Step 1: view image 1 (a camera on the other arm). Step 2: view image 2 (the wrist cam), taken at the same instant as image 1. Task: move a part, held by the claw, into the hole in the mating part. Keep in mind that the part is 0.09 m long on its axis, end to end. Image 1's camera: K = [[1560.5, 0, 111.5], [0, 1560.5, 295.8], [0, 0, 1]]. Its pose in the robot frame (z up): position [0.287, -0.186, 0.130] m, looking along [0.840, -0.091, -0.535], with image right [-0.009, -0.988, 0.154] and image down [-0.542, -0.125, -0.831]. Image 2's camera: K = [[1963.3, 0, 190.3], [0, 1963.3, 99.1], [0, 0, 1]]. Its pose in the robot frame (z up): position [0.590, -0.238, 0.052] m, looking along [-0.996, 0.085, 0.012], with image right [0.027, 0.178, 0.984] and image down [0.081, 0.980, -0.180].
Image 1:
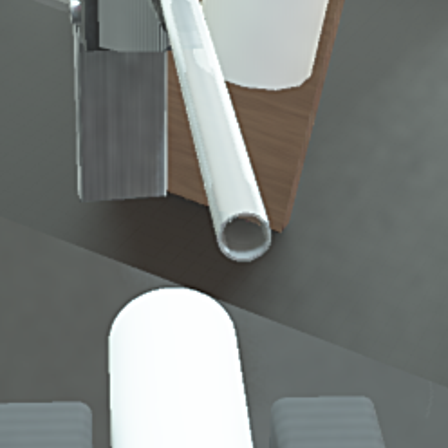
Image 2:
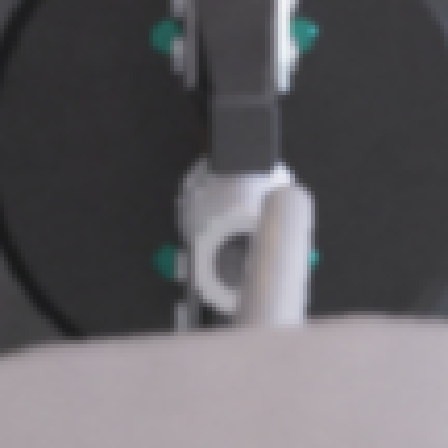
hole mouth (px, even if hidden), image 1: (171, 340)
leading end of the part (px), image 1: (244, 237)
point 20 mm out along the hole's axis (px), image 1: (162, 229)
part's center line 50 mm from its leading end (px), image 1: (195, 60)
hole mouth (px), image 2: (244, 263)
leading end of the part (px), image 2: (285, 208)
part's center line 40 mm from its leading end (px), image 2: (270, 301)
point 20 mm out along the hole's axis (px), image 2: (247, 301)
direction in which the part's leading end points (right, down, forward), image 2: [0.07, -0.11, 0.99]
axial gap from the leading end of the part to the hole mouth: 11 mm
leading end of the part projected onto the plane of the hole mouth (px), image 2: (281, 192)
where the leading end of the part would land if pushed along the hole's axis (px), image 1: (256, 301)
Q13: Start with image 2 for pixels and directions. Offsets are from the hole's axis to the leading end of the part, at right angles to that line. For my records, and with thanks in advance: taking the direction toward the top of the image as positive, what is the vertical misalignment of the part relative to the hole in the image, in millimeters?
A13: +7 mm
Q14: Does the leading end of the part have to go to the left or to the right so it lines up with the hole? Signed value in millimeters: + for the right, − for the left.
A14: -4
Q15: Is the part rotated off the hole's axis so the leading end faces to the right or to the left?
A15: right
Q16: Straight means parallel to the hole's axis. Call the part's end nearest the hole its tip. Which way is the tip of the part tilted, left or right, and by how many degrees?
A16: Right, 3.7 degrees
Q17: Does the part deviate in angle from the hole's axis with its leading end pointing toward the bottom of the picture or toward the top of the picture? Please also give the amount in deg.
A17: up, 1.5°
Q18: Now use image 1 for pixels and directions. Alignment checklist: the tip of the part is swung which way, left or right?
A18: right
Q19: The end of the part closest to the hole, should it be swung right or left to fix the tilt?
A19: It should be swung left.
